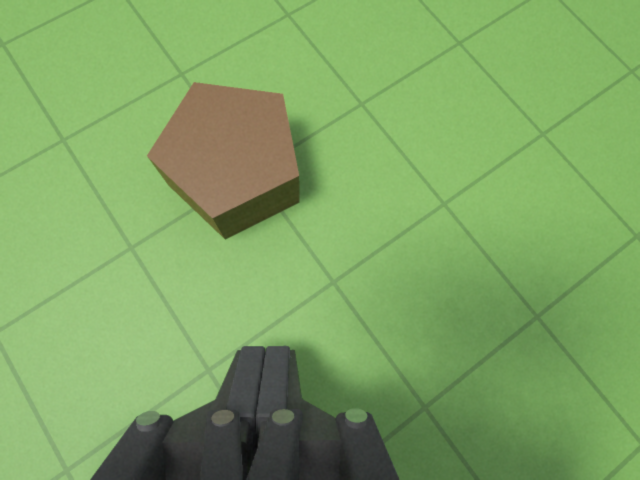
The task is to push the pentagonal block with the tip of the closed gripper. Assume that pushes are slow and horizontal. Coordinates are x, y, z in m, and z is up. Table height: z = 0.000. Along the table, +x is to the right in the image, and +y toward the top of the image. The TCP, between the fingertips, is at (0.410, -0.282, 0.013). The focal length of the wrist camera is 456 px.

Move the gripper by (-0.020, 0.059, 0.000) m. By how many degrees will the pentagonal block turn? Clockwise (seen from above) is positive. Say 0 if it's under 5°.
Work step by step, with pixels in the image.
The push goes from (266, 369) to (209, 171).
In the image, it goes mostly up.
The center of mass is at (232, 160).
The push's line passes left of the center of mass.
Pushing up, left of the center of mass, turns it clockwise.
Answer: 32
